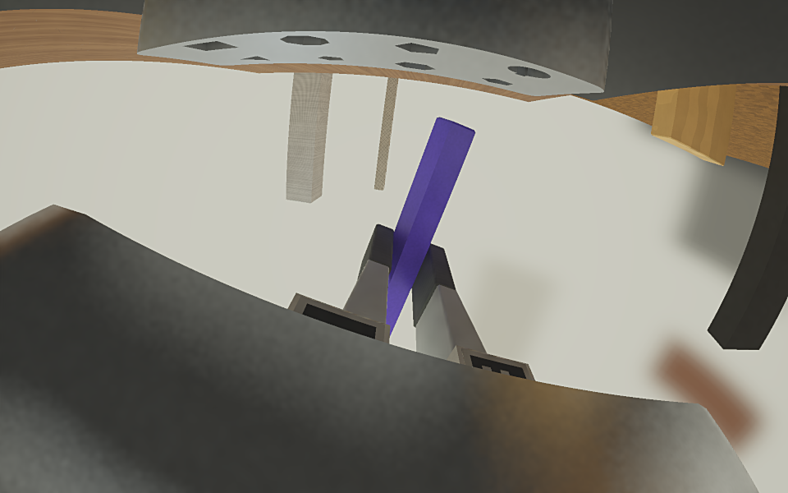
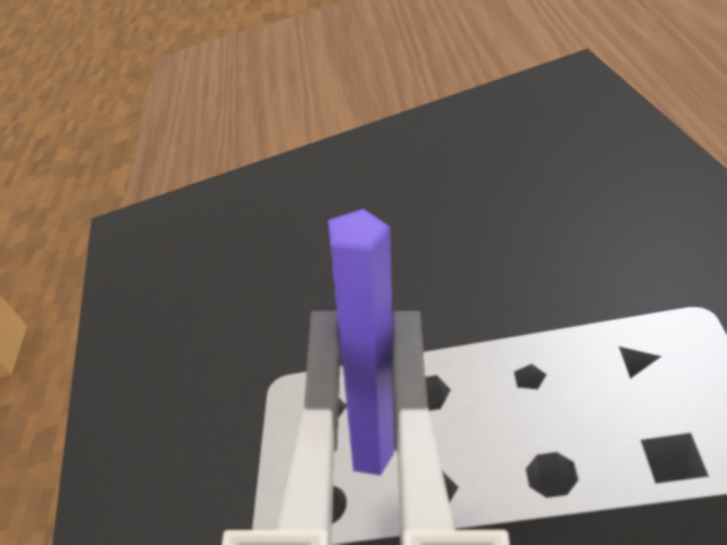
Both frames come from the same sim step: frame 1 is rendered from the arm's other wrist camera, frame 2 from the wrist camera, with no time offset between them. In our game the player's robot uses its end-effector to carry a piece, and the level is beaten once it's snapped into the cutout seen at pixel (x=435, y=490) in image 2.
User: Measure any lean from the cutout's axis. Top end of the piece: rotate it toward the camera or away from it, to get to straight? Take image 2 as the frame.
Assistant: Away
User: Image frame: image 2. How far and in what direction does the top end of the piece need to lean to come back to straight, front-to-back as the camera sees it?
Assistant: 4.0° away from the camera
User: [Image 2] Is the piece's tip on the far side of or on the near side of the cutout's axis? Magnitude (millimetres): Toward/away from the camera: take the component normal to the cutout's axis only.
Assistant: 4.7 mm to the far side
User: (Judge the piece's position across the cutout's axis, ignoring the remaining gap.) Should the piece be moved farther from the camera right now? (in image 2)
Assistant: No
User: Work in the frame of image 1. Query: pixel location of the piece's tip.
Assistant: (458, 123)
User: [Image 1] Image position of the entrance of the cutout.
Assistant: (418, 48)
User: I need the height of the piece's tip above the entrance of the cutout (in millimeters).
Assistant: 19.9
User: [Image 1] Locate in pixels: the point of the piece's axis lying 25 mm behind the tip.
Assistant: (427, 202)
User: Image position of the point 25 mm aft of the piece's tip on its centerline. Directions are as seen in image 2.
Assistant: (367, 402)
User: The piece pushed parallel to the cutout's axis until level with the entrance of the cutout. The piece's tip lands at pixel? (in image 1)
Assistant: (468, 57)
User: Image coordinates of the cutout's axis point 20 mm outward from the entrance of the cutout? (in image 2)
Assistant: (422, 452)
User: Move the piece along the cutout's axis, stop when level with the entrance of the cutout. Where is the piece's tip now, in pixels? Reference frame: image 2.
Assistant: (387, 494)
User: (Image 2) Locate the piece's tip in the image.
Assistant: (370, 457)
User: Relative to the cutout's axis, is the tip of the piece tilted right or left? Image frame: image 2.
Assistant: left
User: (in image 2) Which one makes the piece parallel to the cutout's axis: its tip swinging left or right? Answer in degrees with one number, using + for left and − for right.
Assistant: -11.0
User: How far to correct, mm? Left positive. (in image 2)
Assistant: -13.4 mm
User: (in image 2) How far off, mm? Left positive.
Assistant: 13.4 mm
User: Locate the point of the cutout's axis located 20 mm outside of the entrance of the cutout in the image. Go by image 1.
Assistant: (408, 116)
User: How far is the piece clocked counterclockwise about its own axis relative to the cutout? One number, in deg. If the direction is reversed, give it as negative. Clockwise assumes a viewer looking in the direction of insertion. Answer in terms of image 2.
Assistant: 5.6
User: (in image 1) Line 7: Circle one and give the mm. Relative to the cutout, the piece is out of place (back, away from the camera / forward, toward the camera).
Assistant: Back, away from the camera, 2.0 mm
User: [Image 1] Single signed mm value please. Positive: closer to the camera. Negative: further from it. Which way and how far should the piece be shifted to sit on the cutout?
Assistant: 2.0
